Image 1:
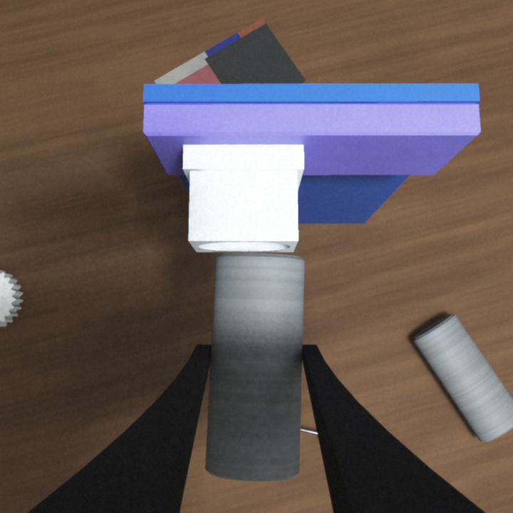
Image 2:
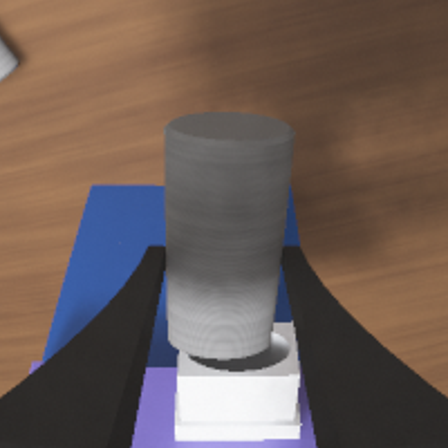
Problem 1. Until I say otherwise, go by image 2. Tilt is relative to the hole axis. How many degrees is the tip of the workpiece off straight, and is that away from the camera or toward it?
2°, toward the camera
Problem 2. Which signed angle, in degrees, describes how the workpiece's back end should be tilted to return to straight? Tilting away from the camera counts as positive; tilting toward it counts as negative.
-2°
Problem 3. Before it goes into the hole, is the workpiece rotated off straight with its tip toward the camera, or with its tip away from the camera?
It's rotated with its tip toward the camera.
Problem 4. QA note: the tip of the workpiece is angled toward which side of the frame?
Left
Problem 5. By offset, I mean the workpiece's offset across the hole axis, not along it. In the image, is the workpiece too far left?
Yes
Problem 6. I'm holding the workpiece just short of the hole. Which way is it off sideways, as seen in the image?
Left.
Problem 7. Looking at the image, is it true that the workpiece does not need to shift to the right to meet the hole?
No
